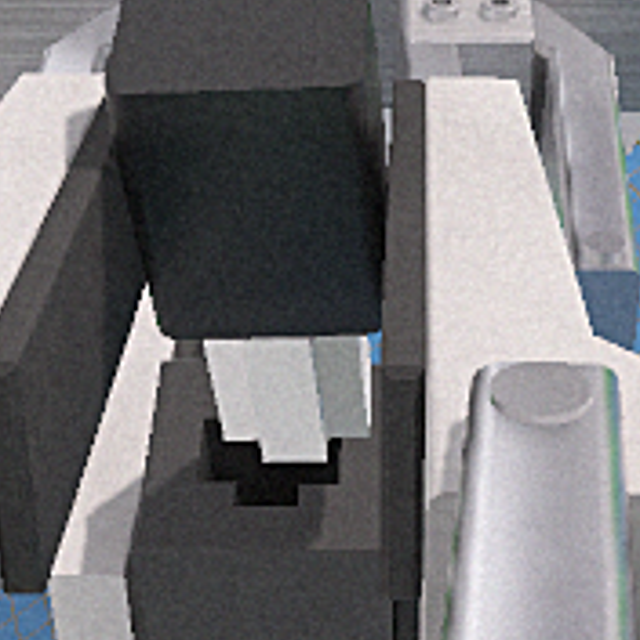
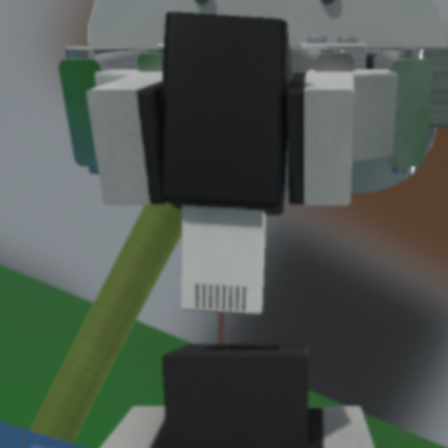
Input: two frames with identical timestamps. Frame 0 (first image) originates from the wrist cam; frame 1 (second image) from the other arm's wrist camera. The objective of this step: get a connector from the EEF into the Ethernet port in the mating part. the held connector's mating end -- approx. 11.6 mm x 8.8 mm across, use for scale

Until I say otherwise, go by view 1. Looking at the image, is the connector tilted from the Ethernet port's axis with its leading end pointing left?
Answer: No
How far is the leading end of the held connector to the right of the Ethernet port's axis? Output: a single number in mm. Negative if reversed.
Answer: 2.7
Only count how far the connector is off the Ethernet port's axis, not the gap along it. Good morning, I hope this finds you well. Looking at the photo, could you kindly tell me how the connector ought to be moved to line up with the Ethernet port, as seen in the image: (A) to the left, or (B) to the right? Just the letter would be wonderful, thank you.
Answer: A
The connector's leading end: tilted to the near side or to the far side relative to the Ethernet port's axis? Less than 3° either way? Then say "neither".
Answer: neither
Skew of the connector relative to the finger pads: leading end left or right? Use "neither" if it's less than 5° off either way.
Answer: neither
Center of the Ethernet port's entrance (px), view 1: (270, 450)
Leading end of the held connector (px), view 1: (299, 408)
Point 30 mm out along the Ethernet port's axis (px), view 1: (246, 194)
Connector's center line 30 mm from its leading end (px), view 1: (255, 133)
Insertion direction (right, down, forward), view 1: [0.00, 0.70, 0.71]
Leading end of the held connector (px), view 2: (222, 311)
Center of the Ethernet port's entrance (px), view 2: (241, 348)
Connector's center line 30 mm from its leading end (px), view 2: (228, 98)
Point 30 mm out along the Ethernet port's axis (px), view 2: (236, 140)
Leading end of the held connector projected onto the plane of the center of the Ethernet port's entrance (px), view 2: (224, 348)
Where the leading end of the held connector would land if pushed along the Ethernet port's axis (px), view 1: (302, 450)
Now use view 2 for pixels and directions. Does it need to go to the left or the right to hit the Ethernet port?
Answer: right
